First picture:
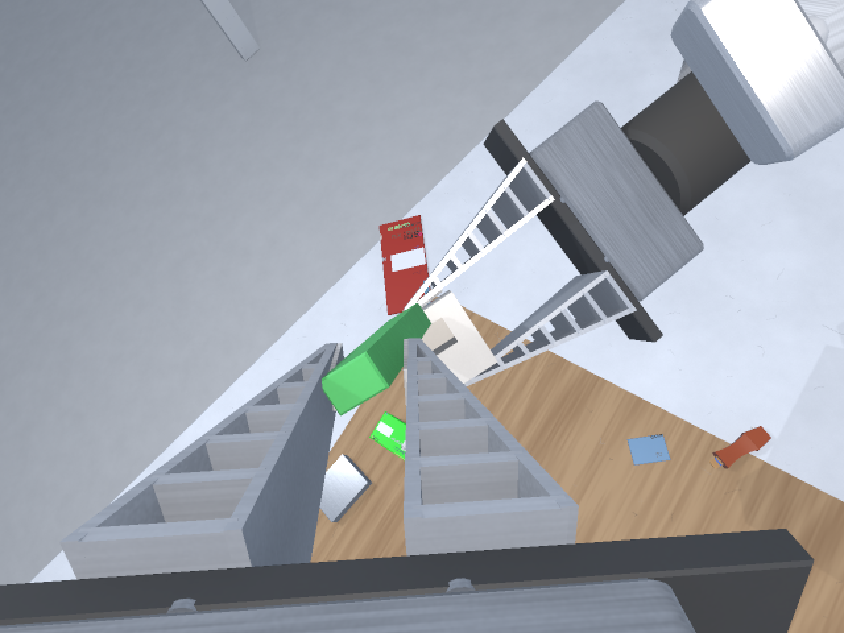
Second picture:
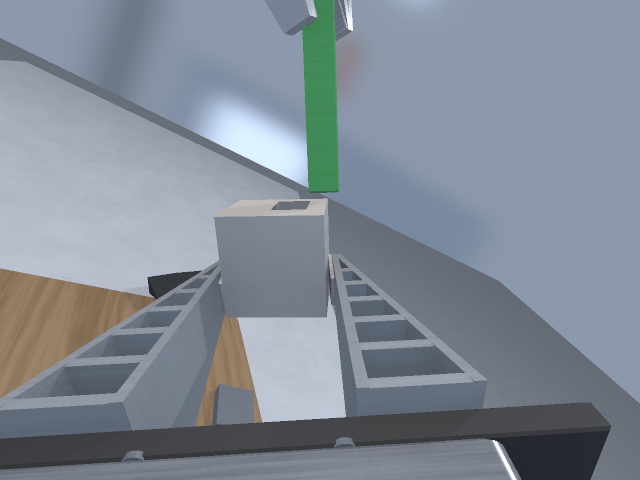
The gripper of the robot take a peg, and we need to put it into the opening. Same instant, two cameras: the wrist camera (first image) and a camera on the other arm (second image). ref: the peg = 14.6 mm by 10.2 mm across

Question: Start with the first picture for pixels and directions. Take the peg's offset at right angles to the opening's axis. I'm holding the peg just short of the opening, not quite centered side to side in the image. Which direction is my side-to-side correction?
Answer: Rightward.
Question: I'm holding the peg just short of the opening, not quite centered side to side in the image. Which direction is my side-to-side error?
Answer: Leftward.
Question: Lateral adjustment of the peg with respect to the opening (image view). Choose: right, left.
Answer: Right
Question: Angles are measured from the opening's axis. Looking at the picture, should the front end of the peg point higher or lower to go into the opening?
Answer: lower
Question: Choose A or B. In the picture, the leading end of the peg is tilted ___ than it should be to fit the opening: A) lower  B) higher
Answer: B
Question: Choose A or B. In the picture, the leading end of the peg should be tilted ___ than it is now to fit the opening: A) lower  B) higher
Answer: A
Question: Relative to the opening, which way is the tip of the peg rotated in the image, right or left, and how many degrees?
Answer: Right, 7 degrees
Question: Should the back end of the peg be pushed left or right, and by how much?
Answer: Right, 7°
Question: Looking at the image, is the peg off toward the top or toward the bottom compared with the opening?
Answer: It's off toward the top of the image.
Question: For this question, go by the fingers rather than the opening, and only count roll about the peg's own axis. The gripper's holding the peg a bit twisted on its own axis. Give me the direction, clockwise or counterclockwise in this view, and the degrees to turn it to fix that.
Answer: Clockwise, 30°
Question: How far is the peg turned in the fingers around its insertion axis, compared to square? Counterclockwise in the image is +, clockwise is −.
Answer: 30°
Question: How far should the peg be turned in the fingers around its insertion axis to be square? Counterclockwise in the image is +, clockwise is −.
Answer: -30°
